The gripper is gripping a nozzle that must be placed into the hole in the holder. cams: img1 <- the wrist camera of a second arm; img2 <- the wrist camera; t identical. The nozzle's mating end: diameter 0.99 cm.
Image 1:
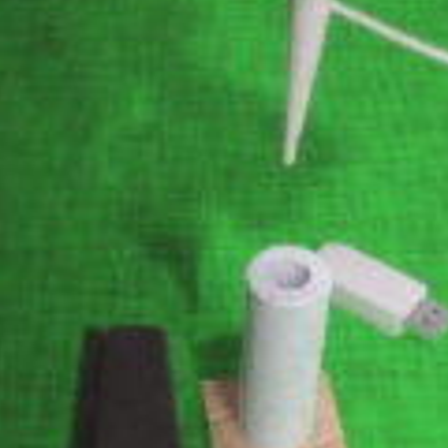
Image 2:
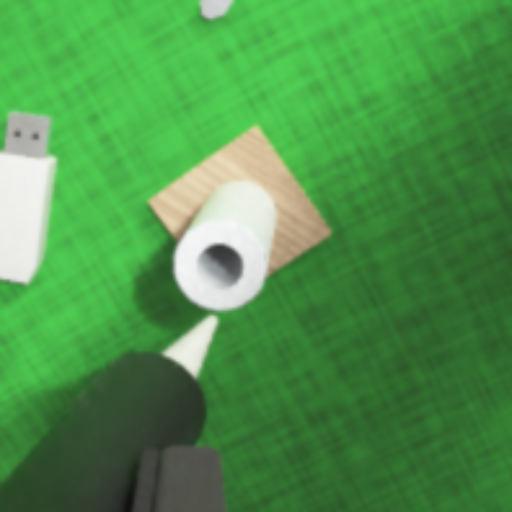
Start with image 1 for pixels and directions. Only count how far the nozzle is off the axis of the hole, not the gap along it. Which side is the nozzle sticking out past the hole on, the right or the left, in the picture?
left
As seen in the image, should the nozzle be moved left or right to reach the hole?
Right
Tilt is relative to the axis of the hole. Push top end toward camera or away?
toward
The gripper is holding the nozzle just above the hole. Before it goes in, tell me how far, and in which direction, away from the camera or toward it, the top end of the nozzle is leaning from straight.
5.6 degrees, away from the camera
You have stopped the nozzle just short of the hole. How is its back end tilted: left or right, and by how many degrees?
Right, 2.5°
